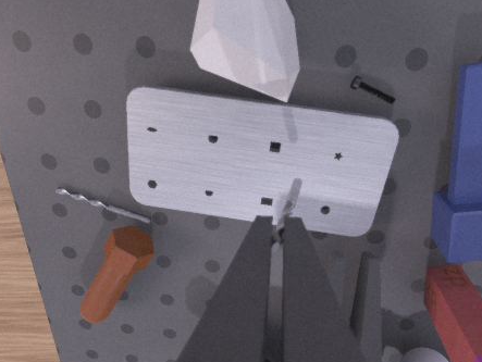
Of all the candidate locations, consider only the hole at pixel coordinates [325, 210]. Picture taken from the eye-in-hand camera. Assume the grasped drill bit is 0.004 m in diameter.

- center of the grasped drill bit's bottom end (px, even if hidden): x=297, y=181
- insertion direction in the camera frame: [0.11, -0.45, 0.88]
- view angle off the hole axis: 28°
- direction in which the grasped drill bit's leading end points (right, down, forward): [0.25, -0.43, 0.87]
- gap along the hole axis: 13.1 mm
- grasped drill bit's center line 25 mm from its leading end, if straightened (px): x=298, y=208
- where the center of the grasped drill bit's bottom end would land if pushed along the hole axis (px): x=297, y=170

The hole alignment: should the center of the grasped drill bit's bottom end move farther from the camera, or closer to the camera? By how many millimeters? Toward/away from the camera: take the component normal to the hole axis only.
22.4 mm farther

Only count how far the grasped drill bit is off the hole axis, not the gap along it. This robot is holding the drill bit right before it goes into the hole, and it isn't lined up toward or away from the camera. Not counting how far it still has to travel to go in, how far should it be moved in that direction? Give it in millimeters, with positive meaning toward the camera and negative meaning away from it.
-22.4 mm

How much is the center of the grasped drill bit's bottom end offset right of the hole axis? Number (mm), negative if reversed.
-10.9

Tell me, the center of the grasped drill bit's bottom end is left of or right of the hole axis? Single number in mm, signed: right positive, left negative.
-10.9

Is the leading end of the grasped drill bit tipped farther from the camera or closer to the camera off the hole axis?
farther

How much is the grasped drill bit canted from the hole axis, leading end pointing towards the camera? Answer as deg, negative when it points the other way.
-2

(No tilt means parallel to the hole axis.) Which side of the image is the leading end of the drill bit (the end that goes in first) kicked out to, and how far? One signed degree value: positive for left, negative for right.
-8°

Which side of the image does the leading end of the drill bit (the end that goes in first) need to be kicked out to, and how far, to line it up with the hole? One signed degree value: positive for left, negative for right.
8°
